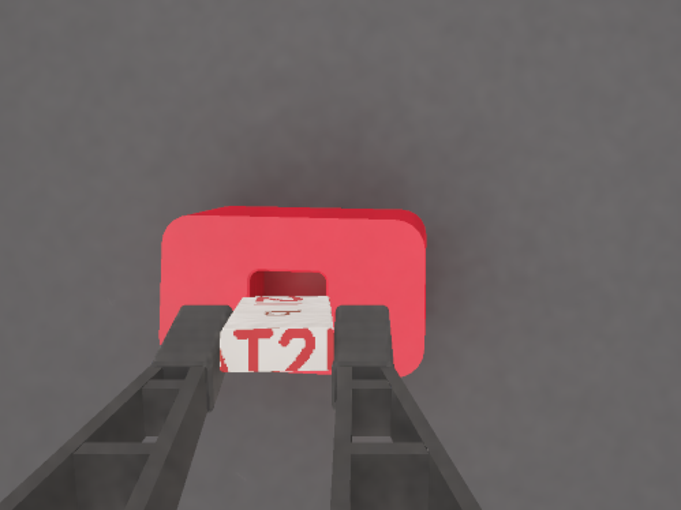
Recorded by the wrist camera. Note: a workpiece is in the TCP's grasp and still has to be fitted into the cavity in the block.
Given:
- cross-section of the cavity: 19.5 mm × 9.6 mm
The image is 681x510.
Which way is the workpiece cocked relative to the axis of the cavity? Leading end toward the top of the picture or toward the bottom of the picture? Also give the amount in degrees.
down, 2°

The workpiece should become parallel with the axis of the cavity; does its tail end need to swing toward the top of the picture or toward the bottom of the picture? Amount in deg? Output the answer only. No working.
down, 2°

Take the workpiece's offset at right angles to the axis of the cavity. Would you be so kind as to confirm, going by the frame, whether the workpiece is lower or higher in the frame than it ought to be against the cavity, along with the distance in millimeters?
Higher, 5.5 mm

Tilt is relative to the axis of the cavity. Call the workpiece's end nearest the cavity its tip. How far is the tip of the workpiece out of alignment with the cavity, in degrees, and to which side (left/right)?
10 degrees, left

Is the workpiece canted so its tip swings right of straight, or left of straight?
Left

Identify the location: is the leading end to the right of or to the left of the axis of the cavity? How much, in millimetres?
right, 10.0 mm

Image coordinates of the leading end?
(285, 313)

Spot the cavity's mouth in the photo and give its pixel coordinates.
(287, 291)

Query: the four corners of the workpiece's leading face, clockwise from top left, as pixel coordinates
(240, 297), (329, 296), (329, 329), (240, 331)

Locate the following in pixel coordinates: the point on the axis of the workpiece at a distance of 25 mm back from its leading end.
(277, 346)

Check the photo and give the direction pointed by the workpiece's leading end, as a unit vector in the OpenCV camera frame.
[-0.06, 0.09, 0.99]

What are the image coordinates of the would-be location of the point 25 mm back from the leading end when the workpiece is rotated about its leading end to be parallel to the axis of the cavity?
(248, 352)

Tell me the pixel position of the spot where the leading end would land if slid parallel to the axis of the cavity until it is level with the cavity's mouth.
(327, 269)

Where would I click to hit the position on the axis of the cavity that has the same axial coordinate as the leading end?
(230, 343)
